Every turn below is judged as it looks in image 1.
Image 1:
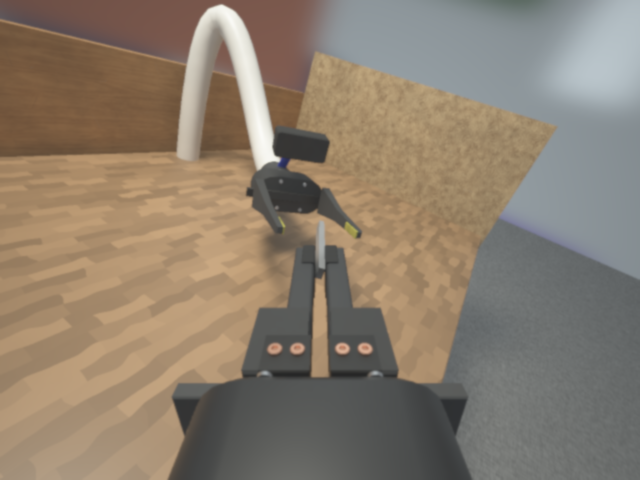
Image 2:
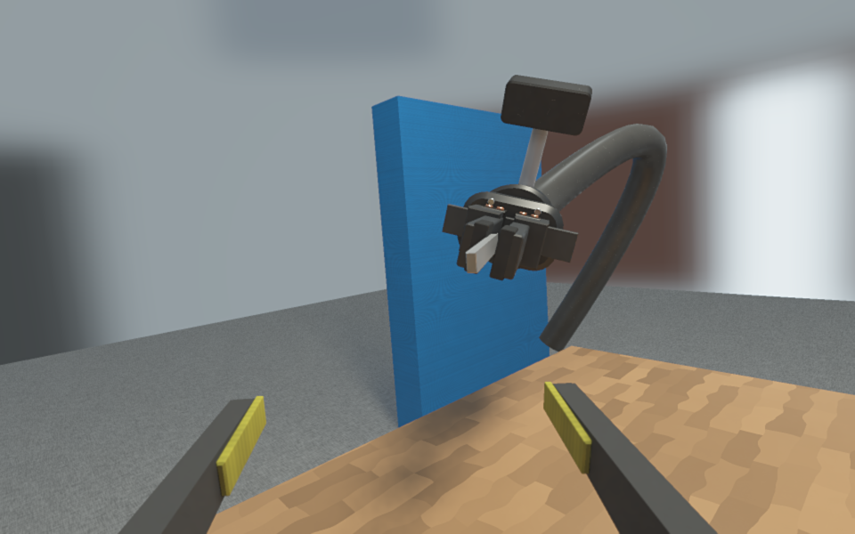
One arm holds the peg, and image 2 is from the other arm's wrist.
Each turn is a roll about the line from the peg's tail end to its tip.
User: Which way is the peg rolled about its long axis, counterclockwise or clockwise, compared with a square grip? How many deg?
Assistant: clockwise, 17°
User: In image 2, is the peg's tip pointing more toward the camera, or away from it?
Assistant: toward
